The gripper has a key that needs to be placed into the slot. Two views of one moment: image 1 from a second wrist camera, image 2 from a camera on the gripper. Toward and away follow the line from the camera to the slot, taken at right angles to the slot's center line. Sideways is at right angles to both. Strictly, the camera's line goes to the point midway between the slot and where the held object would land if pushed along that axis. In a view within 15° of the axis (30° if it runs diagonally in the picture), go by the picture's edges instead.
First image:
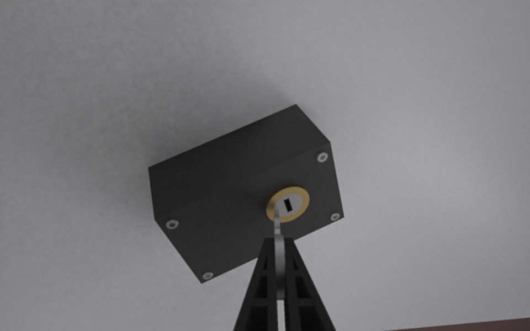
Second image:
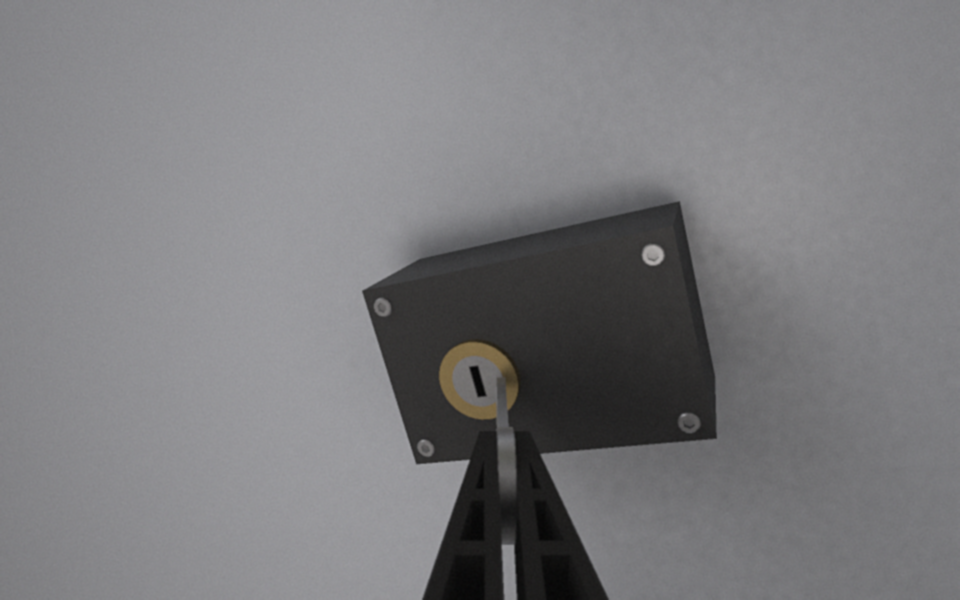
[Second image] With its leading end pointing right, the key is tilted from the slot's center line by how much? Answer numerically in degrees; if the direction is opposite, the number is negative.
-18.4
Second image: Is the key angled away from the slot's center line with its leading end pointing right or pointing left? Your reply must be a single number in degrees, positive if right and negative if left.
-18.4
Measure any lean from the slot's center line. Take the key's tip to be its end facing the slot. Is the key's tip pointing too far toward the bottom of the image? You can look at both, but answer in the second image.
No
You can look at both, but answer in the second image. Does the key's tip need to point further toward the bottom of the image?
Yes
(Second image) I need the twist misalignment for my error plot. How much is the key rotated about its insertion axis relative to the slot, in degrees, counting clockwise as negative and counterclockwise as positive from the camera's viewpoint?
-17.5°
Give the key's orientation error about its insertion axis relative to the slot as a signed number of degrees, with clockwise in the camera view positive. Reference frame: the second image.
17.5°
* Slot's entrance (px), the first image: (288, 205)
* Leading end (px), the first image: (276, 211)
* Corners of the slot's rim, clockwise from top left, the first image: (283, 200), (288, 197), (292, 210), (287, 212)
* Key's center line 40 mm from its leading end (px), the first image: (279, 273)
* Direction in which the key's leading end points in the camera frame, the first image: [0.00, -0.45, 0.89]
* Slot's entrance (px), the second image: (477, 381)
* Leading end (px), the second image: (500, 384)
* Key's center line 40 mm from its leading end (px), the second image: (505, 496)
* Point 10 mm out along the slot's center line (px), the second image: (465, 397)
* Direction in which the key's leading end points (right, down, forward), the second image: [0.00, -0.45, 0.89]
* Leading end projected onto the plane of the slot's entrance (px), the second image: (502, 382)
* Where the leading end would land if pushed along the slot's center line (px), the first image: (274, 209)
